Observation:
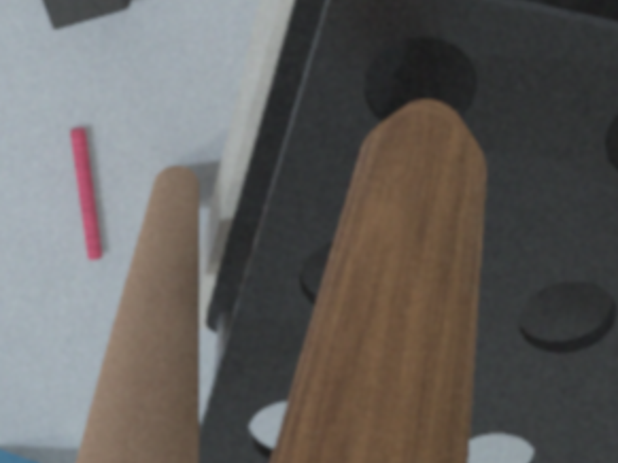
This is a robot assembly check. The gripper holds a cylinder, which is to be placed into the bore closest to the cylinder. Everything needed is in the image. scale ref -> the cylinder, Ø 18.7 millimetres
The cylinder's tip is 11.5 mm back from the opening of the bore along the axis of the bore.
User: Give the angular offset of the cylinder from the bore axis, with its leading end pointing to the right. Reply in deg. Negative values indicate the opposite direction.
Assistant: +11

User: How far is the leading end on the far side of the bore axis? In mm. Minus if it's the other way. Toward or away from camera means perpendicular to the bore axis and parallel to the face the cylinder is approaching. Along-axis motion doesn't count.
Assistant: +1.0

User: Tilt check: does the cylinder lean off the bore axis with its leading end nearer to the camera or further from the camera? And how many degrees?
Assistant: further, 7 degrees

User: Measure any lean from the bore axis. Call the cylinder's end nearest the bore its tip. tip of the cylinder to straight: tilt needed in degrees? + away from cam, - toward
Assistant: -7°
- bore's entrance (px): [420, 86]
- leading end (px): [428, 131]
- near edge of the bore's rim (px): [410, 38]
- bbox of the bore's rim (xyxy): [364, 37, 477, 133]
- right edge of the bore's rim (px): [476, 75]
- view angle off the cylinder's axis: 30 degrees
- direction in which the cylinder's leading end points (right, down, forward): [0.19, -0.39, 0.90]
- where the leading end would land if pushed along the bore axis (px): [419, 91]
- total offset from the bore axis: 1.1 mm
